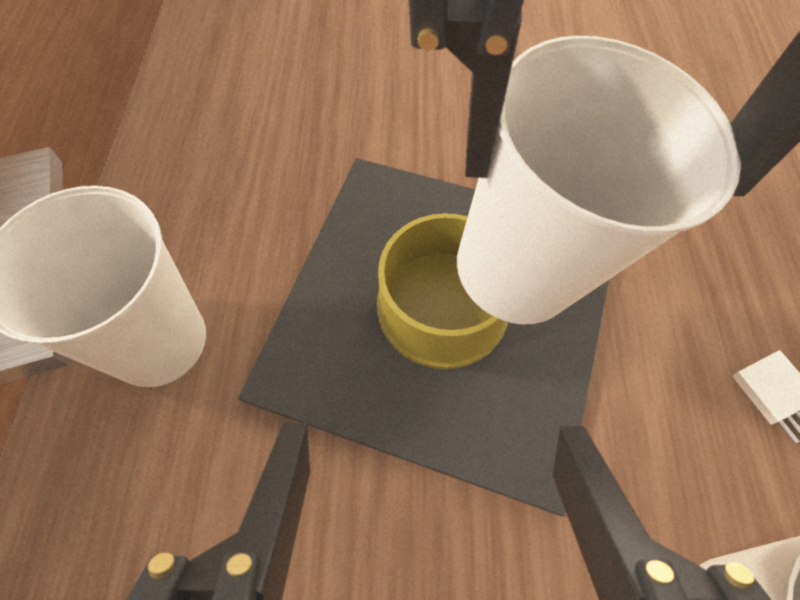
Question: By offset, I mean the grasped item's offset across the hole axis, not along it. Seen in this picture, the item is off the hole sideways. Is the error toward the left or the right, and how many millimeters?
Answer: Toward the right, 28.4 mm

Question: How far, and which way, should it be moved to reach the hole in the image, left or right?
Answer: 28.4 mm left

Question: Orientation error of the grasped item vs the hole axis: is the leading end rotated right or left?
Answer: Left

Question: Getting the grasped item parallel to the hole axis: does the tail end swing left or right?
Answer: Left

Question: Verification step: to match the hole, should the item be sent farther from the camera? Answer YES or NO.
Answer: YES
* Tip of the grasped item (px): [515, 268]
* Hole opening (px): [448, 270]
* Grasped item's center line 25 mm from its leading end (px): [538, 237]
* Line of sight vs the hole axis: 29.8 deg
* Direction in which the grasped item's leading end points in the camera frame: [-0.13, 0.44, 0.89]
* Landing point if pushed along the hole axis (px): [506, 292]
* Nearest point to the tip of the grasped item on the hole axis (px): [452, 245]
